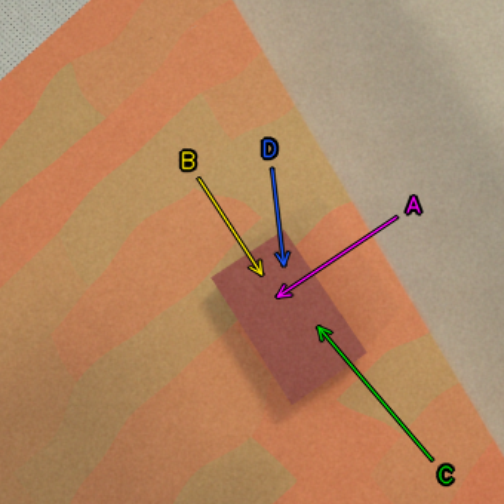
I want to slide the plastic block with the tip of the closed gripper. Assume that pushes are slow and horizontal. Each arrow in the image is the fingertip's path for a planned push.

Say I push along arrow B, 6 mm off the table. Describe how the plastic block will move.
It slides along with almost no turn.
